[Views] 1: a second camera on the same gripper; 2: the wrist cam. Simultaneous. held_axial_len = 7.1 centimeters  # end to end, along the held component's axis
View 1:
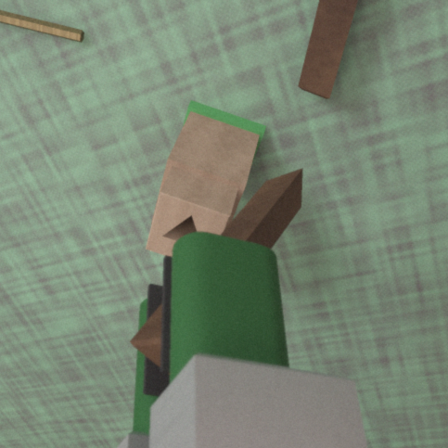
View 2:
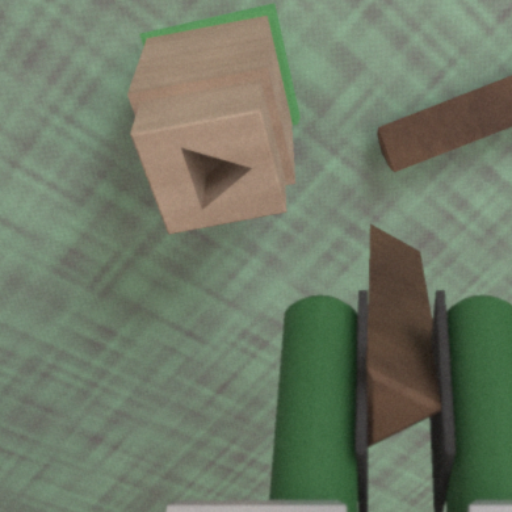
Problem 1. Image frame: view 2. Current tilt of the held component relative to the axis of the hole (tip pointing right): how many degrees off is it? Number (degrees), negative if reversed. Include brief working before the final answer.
Tip at (386, 250)
50 mm back along its center line: (391, 346)
If it were straight, that would be at (423, 414)
The difference has a component of 31.8 px left
At about 6.08 px/mm, that's 31.8 / 6.08 = 5.2 mm
Its back end leans asin(5.2 / 50) = 6° that way, so its tip points right
Final answer: 6
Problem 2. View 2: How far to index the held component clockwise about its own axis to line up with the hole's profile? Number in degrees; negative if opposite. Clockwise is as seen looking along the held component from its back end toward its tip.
-9
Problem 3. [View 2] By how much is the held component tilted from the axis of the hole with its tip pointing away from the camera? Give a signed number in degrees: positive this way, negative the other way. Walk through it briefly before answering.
Tip at (386, 250)
50 mm back along its center line: (391, 346)
If it were straight, that would be at (423, 414)
The difference has a component of 61.4 px towards the camera
At about 4.47 px/mm, that's 61.4 / 4.47 = 13.7 mm
Its back end leans asin(13.7 / 50) = 16° that way, so its tip points away from the camera
Final answer: 16
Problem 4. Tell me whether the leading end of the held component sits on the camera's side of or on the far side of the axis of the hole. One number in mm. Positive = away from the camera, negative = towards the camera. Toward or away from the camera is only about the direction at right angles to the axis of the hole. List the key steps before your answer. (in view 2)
View 2: tip at (386, 250), hole at (212, 175)
View 1: tip at (291, 184), hole at (185, 234)
Let g be the gap along the axis, d the offset away from view 2's camera, and s the offset to the right in view 2
s ≈ 35.1 mm
In view 2 it looks 10.3 mm out along the axis: 0.47 g + 0.86 d - 0.2 s = 10.3
In view 1 it looks -23.6 mm out along the axis: 0.66 g + 0.08 d - 0.75 s = -23.6
Solving: g = 1.8 mm, d = 19.2 mm
Final answer: 19.2
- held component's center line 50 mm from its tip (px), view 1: (206, 292)
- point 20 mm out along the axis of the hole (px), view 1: (170, 275)
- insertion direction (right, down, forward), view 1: [0.23, -0.67, 0.71]
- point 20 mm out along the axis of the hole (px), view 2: (206, 228)
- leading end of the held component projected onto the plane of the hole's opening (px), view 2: (385, 245)
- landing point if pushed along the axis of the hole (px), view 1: (291, 180)
